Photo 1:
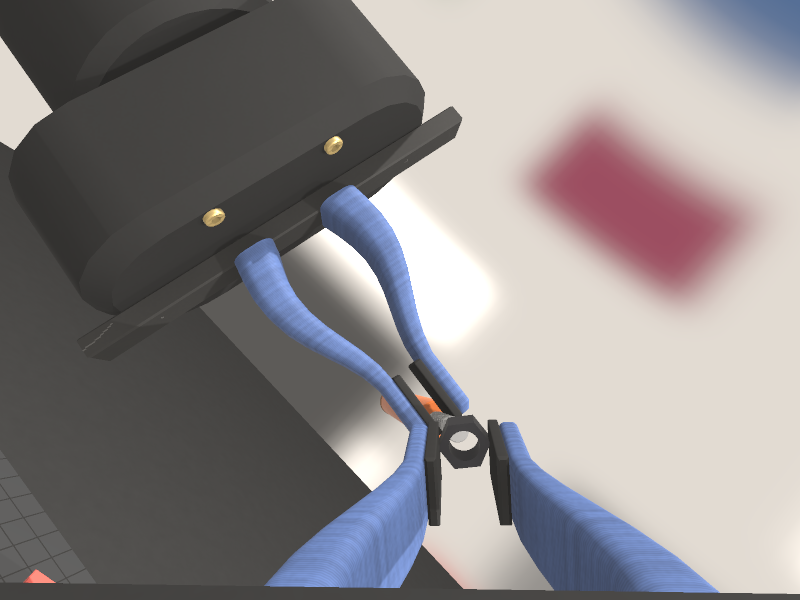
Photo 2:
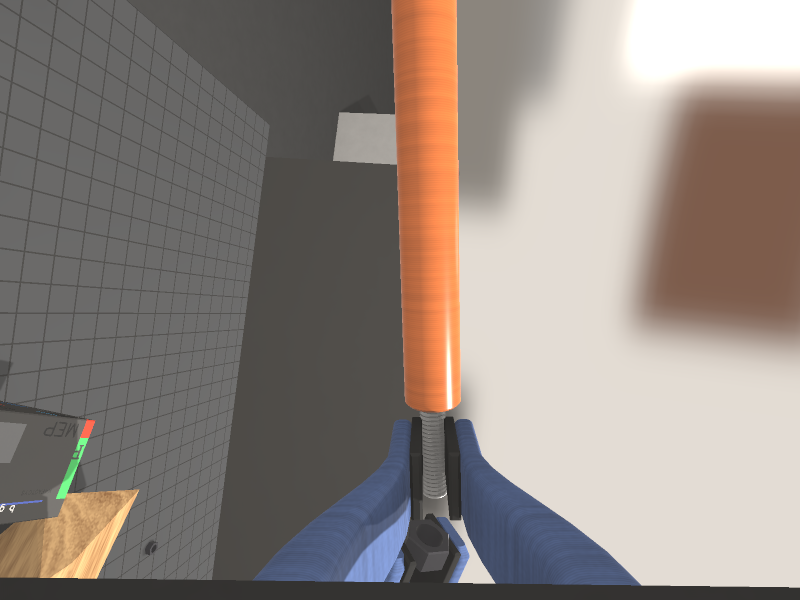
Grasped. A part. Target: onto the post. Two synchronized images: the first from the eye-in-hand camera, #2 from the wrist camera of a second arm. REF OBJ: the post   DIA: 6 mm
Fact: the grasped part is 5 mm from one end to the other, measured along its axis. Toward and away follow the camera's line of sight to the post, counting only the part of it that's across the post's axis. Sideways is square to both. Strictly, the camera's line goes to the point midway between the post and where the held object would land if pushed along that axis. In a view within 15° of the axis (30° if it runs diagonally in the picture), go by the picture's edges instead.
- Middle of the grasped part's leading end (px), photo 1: (463, 436)
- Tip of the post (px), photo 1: (457, 430)
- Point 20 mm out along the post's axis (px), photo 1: (486, 443)
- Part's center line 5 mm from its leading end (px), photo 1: (464, 445)
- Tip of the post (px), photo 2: (434, 491)
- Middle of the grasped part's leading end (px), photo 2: (429, 535)
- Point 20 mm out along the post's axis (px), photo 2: (436, 568)
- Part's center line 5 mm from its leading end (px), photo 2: (422, 552)
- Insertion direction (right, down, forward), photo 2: [-0.03, -0.98, -0.17]
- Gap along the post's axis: 10 mm
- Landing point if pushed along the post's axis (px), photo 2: (428, 494)
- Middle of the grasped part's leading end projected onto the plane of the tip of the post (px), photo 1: (450, 430)
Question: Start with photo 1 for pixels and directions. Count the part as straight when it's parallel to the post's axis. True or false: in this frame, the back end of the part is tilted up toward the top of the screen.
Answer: False
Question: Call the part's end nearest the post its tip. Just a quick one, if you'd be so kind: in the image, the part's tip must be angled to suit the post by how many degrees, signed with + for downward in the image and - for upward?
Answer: +20°
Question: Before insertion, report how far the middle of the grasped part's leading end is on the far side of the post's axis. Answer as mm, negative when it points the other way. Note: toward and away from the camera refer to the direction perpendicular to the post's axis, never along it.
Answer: -2
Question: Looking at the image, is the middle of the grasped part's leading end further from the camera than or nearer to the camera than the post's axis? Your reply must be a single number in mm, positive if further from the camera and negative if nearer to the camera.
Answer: -2
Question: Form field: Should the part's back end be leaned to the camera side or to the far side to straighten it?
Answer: The back end should be leaned 8° to the far side.
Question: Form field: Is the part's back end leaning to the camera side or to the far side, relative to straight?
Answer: The back end leans 8° to the camera side.
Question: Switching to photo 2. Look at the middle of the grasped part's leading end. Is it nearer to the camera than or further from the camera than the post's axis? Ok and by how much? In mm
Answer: 1 mm nearer
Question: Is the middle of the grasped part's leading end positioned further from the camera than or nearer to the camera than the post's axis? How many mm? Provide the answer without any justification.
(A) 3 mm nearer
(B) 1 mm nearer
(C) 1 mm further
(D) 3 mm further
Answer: B
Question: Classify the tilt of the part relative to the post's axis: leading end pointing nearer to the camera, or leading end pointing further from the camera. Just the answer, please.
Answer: Nearer
